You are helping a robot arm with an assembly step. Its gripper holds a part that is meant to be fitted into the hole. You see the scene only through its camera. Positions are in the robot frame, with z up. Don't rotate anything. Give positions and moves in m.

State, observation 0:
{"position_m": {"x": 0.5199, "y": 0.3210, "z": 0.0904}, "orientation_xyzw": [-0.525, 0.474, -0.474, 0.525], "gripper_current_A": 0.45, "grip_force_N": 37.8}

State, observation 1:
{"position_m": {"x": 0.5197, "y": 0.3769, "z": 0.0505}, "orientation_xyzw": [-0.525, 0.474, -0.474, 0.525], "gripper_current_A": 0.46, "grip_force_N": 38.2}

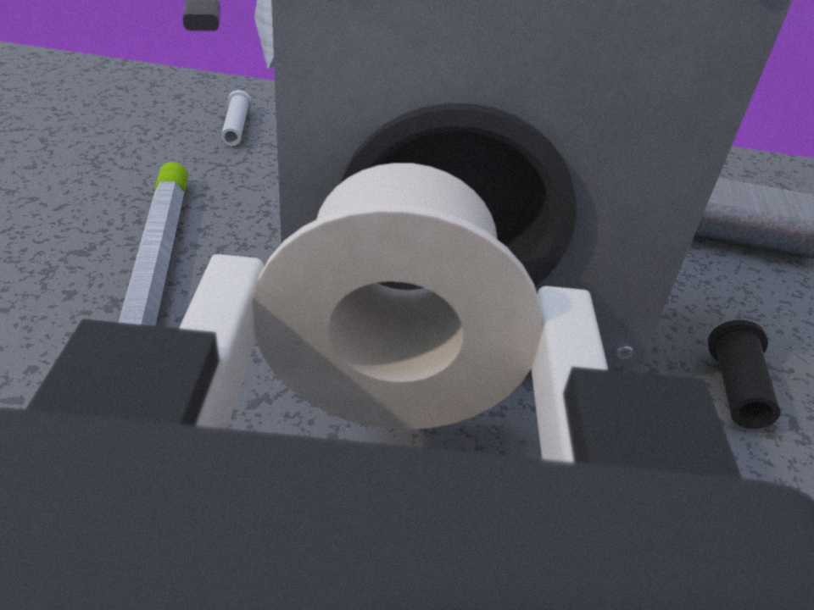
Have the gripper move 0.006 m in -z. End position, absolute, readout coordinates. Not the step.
{"x": 0.5197, "y": 0.3769, "z": 0.0445}
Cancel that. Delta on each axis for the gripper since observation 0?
{"x": -0.0002, "y": 0.0559, "z": -0.0399}
